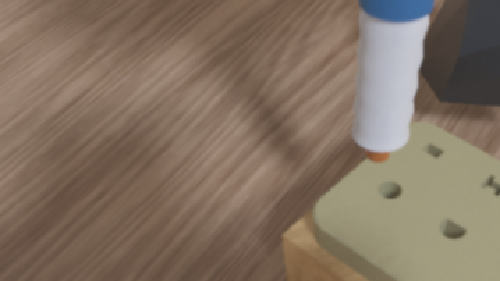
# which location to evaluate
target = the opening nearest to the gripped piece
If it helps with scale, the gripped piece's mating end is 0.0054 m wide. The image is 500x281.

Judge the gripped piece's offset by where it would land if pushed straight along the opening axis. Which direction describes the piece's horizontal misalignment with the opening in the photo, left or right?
Left

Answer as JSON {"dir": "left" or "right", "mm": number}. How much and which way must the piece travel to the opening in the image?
{"dir": "right", "mm": 4}

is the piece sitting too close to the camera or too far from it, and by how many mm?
too close to the camera, 3 mm

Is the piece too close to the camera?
Yes.

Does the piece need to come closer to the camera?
No.

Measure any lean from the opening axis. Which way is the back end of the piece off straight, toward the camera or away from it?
Away from the camera, by 2°.

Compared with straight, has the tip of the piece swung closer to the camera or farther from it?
closer

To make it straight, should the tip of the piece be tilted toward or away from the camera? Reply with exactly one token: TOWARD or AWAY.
AWAY
